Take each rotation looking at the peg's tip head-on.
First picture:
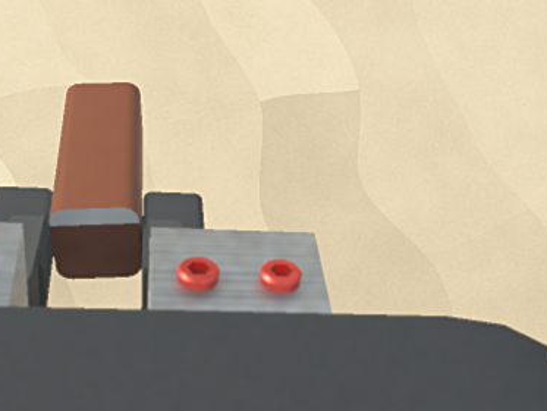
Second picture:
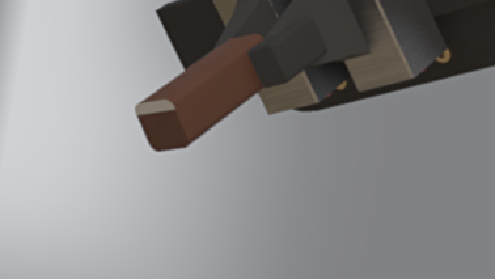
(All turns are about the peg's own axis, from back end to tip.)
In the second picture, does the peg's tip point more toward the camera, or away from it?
toward
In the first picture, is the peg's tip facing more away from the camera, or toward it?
away
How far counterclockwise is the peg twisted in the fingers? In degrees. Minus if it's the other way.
-5
